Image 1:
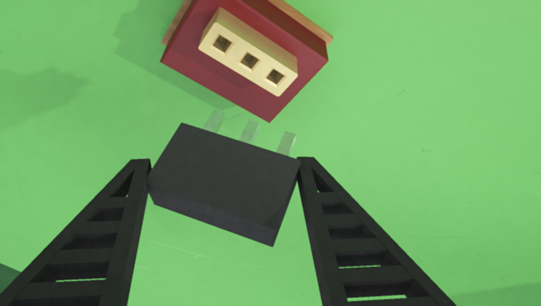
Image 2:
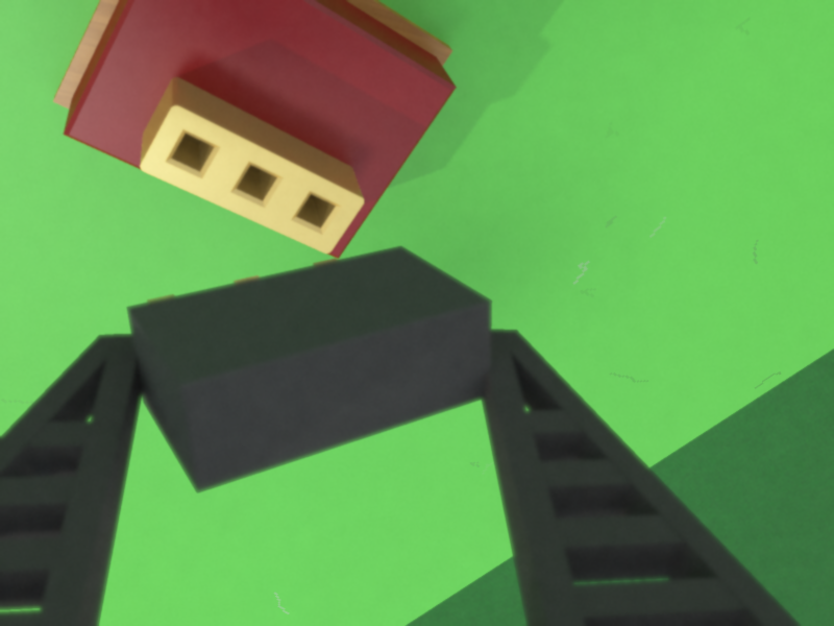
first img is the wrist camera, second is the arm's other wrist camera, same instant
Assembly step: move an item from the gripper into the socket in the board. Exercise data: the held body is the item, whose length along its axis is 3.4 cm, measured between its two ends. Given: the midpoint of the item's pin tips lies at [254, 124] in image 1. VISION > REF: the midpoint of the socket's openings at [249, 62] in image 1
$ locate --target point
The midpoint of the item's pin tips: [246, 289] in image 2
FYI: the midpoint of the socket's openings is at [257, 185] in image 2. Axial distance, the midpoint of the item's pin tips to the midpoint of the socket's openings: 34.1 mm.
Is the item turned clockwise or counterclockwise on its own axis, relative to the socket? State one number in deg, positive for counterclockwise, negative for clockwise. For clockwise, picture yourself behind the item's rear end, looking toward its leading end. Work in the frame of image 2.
31
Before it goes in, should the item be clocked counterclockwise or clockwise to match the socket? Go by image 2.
clockwise
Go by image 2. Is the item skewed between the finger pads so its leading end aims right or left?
Left
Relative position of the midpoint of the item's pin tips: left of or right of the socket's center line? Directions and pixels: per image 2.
Left
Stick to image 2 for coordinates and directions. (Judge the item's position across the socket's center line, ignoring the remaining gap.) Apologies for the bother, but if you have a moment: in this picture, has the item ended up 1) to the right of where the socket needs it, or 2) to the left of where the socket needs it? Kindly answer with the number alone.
2
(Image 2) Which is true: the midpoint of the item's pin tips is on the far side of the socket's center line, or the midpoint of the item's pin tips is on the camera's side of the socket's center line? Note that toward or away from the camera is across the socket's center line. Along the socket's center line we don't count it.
Camera's side
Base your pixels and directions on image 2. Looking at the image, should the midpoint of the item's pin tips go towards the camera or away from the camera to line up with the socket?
Away
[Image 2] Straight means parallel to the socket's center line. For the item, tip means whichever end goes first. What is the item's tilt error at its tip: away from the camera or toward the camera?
The tip is off by 11° away from the camera.
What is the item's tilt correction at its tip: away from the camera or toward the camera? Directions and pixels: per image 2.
The tip needs 11° toward the camera.
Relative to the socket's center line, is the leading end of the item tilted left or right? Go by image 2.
Left
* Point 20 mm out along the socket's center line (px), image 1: [245, 93]
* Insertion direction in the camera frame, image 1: [0.03, -0.70, 0.71]
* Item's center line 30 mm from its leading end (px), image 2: [340, 379]
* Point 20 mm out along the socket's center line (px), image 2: [266, 245]
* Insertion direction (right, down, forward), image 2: [-0.21, -0.58, 0.78]
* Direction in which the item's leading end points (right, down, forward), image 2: [-0.51, -0.36, 0.78]
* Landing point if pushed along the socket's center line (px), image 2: [234, 178]
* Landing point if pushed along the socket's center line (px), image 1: [259, 66]
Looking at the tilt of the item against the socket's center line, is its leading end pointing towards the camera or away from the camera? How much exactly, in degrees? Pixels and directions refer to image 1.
Towards, 13°
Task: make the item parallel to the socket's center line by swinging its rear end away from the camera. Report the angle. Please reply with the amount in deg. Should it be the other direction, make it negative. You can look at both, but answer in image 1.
-13
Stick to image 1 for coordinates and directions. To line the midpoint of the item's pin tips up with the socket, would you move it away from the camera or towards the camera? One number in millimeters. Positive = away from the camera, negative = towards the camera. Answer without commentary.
-1
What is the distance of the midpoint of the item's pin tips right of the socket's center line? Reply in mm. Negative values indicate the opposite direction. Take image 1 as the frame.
4
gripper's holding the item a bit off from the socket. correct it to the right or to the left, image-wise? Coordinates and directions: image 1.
to the left
